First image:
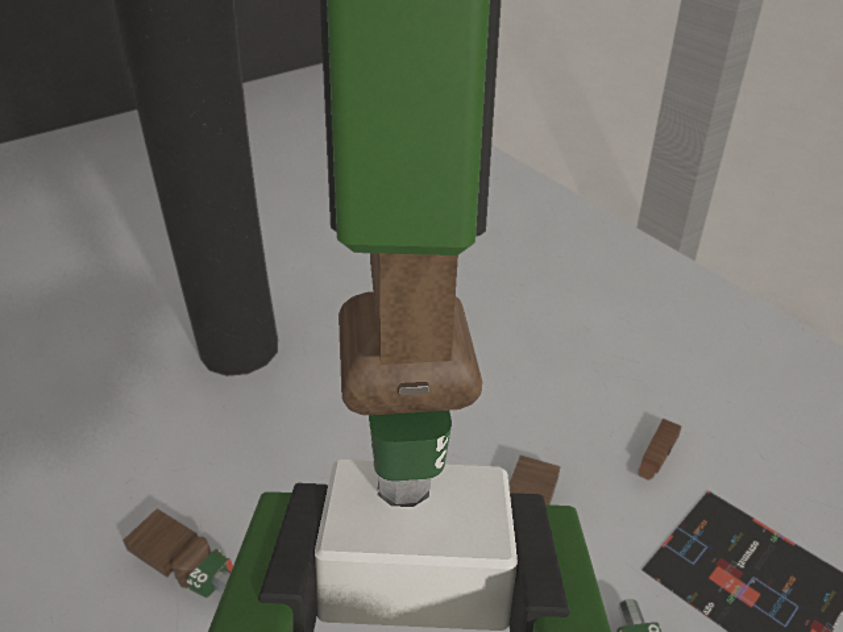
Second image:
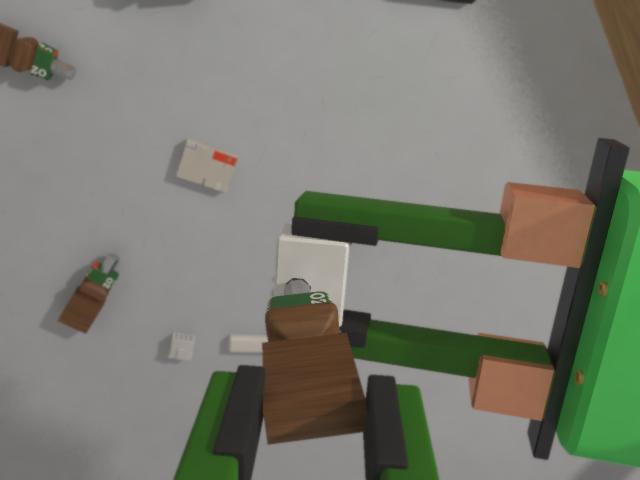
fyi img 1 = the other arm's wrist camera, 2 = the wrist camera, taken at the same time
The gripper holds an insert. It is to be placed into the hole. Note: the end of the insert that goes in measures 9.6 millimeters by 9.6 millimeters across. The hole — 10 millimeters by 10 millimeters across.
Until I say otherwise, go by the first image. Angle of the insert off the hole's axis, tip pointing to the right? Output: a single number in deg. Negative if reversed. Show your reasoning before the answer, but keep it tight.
Tip at (404, 484)
50 mm back along its center line: (408, 268)
If it were straight, that would be at (412, 241)
The difference has a component of 3.3 px to the left
At about 6.44 px/mm, that's 3.3 / 6.44 = 0.5 mm
Its rear end leans asin(0.5 / 50) = 1° that way, so its tip points to the right
=> 1

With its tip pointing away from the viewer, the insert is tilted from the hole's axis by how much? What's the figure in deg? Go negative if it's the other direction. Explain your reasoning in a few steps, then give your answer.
If it were straight, the insert would be seen about 49° from end-on
It's seen about 39° from end-on
Its rear end leans 49 - 39 = 10° toward the viewer, so its tip points away from the viewer
=> 10
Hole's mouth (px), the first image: (403, 488)
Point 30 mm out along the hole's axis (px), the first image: (407, 354)
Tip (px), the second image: (297, 291)
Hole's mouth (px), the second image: (297, 290)
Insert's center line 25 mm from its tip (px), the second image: (301, 323)
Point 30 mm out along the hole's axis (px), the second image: (287, 329)
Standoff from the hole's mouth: 1.0 mm
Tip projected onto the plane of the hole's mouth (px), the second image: (297, 290)
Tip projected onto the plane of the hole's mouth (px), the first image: (404, 488)
